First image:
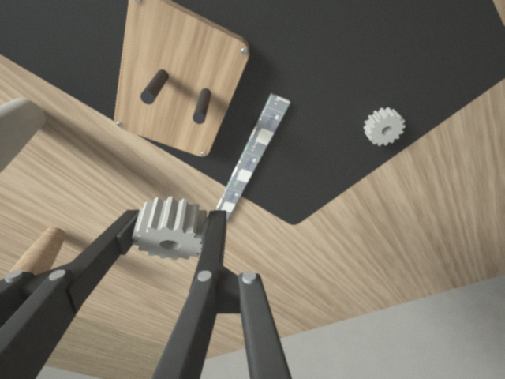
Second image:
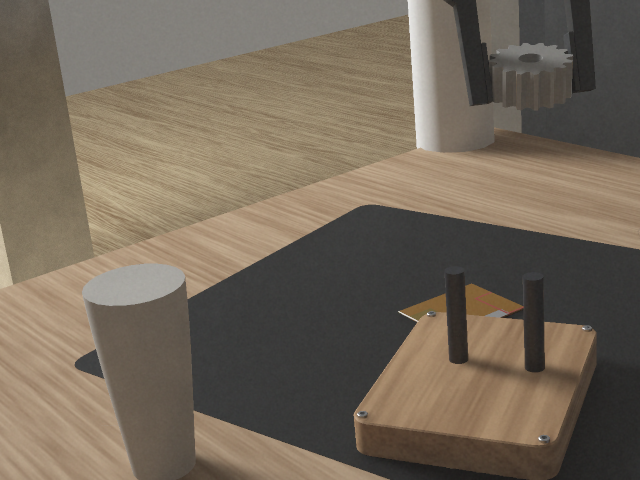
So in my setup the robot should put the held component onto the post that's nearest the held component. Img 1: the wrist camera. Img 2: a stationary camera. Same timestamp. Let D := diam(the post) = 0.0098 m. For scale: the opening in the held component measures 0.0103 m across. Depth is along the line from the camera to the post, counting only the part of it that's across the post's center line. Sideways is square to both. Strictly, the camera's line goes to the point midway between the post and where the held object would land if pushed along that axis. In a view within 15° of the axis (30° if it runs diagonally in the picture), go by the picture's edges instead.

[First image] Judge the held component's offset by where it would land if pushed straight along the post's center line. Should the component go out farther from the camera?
No

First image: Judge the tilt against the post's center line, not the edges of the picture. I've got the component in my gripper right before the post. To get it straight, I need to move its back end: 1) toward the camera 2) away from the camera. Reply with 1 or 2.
1

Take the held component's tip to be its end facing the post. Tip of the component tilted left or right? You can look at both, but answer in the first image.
Left

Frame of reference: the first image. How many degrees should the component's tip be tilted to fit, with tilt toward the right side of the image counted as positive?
3.1°

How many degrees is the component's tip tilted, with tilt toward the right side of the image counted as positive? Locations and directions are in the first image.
-3.1°
